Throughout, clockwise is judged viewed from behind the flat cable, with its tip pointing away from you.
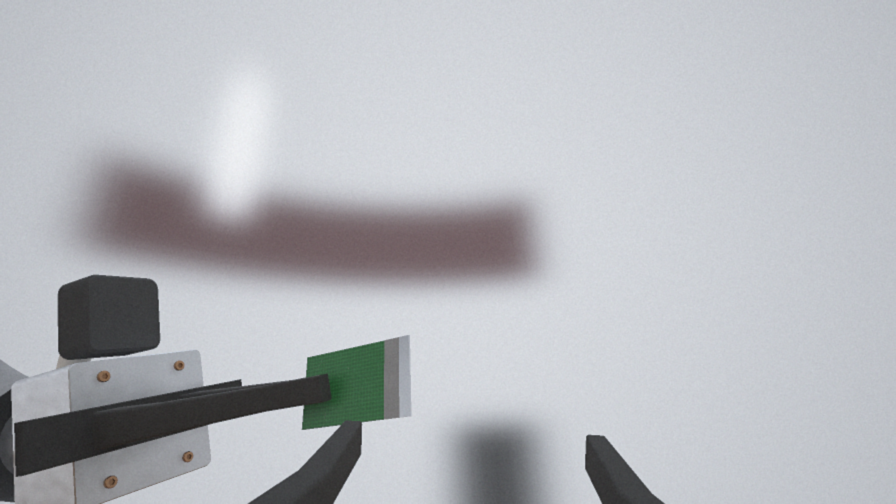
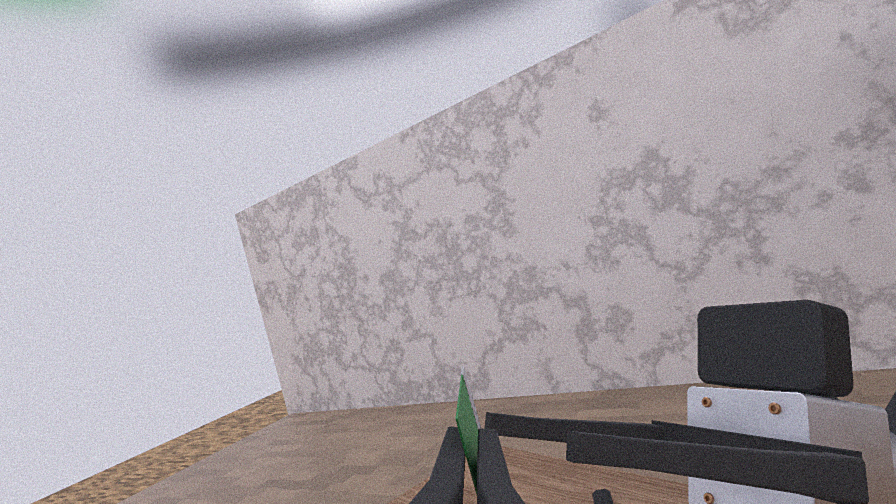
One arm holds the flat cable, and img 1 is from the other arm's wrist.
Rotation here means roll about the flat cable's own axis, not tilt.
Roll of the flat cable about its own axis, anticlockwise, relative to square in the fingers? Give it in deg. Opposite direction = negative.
+17.3
